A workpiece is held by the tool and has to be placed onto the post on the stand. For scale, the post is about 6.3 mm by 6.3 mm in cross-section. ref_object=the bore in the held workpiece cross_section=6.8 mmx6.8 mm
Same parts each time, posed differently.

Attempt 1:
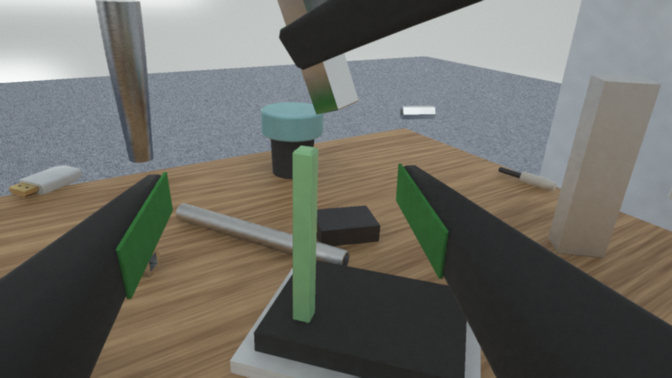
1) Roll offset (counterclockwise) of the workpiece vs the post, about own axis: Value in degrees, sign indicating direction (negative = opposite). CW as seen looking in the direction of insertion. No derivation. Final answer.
+21
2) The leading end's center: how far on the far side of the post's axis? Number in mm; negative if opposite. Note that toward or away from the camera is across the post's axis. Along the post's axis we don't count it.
-2.8
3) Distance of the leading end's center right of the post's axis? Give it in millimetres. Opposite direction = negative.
+8.8
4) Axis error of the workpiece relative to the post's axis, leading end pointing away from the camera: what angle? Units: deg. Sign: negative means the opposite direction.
-5
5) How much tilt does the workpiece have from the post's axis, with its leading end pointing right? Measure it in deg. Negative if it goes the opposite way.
+20
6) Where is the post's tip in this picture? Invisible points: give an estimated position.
(305, 148)
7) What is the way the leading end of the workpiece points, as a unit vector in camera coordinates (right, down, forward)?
[0.31, 0.89, 0.33]

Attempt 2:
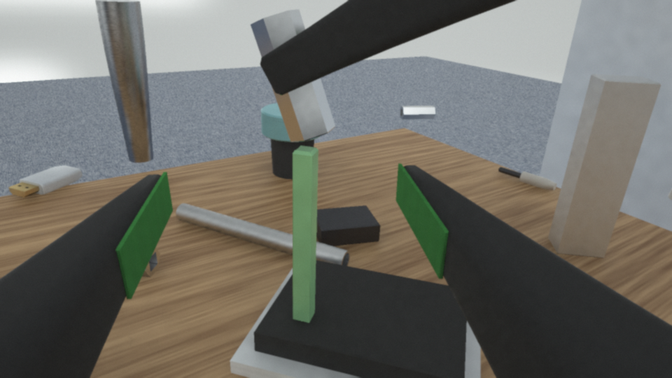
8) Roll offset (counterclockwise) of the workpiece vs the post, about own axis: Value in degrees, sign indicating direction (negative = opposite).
-2
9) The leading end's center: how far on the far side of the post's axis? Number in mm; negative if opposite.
+1.2
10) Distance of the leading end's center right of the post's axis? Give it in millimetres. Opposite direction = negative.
+2.3
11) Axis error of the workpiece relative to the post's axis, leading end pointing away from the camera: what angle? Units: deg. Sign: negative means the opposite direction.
-8
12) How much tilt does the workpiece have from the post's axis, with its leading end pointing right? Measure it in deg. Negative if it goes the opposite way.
+19
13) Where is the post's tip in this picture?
(305, 148)
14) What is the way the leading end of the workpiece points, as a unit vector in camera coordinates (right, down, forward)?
[0.29, 0.91, 0.29]

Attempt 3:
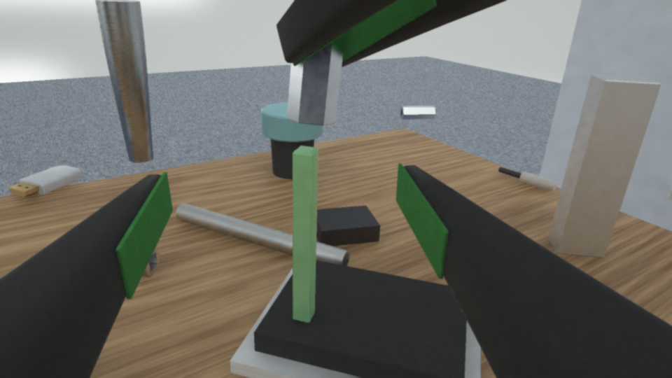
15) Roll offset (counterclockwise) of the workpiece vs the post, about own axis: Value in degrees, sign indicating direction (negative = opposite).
-12
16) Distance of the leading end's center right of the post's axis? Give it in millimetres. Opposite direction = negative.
+1.5
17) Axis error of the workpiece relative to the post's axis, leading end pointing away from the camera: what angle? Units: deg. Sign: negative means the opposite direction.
-6
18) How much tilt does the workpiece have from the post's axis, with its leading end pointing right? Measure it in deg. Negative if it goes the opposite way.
-5
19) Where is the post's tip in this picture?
(305, 148)
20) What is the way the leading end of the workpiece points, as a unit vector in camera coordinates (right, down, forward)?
[-0.11, 0.95, 0.30]

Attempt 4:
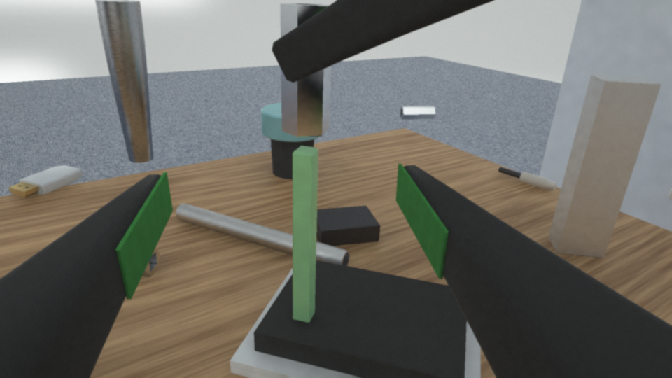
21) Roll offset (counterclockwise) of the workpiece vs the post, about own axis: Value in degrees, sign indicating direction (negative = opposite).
0
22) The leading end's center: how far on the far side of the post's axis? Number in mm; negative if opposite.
0.0
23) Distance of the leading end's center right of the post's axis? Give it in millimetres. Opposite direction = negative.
0.0
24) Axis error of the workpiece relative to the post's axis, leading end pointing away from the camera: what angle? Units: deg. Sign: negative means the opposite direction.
0
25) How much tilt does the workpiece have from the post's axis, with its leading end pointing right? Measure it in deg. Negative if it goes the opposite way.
0
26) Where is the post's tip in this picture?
(305, 148)
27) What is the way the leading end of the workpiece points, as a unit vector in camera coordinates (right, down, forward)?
[-0.04, 0.91, 0.41]

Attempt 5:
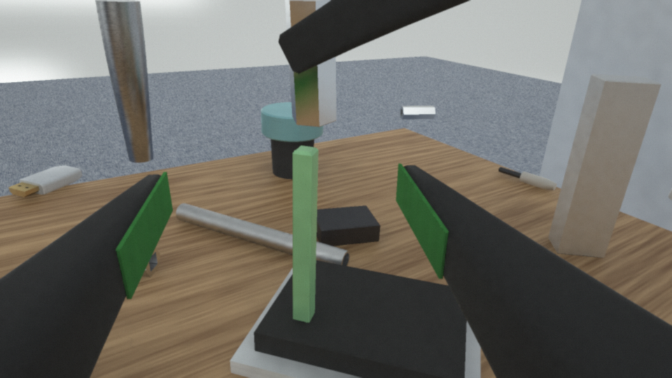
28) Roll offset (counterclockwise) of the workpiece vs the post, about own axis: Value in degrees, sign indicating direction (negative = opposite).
-29
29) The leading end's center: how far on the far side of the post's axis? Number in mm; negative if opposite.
+6.6
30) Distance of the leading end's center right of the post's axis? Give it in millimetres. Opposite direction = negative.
+2.5
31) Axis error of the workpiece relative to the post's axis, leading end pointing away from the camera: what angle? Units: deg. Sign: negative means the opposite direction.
+5
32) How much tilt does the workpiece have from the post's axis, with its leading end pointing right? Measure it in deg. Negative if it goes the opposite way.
+3
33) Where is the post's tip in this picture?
(305, 148)
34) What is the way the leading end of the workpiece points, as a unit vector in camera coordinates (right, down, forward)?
[0.01, 0.87, 0.49]

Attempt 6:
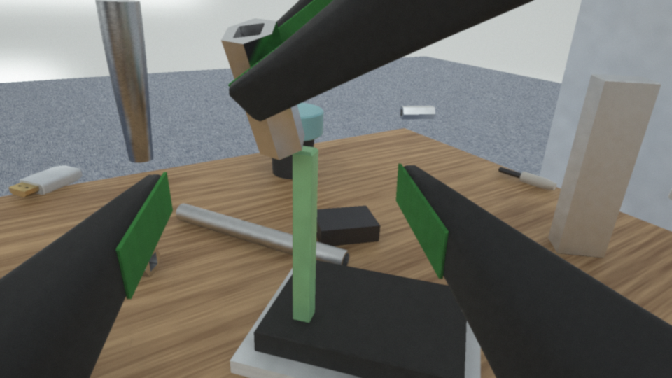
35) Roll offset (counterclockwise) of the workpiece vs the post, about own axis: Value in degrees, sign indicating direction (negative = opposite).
+12
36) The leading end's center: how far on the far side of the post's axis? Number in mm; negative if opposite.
-3.7
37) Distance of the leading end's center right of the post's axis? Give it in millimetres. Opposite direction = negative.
-6.7
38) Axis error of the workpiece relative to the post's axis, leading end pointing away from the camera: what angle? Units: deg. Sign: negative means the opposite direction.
+18
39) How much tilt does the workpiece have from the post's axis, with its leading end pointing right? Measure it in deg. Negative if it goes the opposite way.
+12
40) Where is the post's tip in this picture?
(305, 148)
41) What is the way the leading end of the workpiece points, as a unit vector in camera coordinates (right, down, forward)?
[0.15, 0.72, 0.68]

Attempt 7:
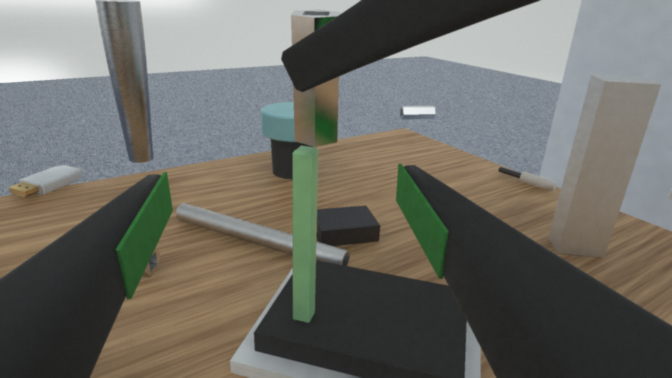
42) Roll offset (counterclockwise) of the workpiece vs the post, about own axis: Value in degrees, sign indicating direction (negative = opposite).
+14
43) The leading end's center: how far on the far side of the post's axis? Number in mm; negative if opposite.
-1.1
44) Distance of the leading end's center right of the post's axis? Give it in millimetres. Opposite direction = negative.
+3.3
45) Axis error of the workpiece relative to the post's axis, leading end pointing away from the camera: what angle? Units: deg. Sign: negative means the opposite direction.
+5
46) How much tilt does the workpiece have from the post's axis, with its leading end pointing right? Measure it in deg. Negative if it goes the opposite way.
+1
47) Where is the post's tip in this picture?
(305, 148)
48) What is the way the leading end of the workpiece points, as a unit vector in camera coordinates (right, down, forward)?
[-0.02, 0.87, 0.49]

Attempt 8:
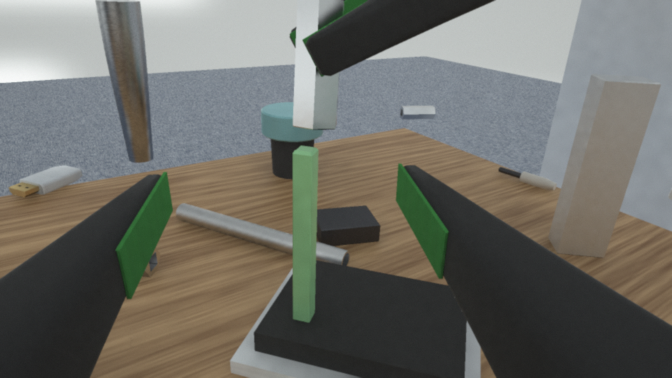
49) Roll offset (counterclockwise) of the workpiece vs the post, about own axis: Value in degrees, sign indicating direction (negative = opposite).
+13
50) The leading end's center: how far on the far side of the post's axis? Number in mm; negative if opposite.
+0.5
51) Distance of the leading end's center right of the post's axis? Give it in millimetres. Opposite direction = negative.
+2.7
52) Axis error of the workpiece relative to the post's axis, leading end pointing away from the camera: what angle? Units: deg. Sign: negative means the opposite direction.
-7
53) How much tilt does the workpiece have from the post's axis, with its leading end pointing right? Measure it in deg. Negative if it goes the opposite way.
-2
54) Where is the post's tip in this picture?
(305, 148)
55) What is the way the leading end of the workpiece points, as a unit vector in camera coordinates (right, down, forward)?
[-0.06, 0.96, 0.29]
